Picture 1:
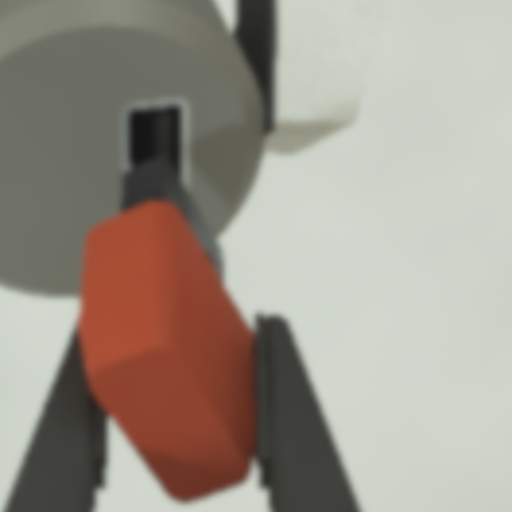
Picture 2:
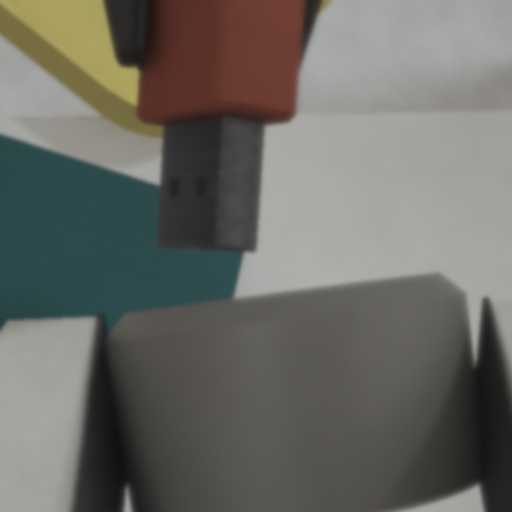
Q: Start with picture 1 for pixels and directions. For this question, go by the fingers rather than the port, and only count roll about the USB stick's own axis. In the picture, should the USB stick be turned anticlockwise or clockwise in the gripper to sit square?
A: clockwise
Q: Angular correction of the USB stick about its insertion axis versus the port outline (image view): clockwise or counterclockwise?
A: clockwise
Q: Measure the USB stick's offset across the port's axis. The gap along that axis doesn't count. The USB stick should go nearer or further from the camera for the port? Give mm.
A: Nearer, 2 mm.
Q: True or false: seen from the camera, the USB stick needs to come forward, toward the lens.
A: True
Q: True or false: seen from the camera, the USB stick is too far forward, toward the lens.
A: False
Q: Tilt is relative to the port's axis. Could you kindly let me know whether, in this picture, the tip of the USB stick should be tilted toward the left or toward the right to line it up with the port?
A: The tip should be tilted toward the left.
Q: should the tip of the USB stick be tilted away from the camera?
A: no
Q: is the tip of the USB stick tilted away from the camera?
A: yes
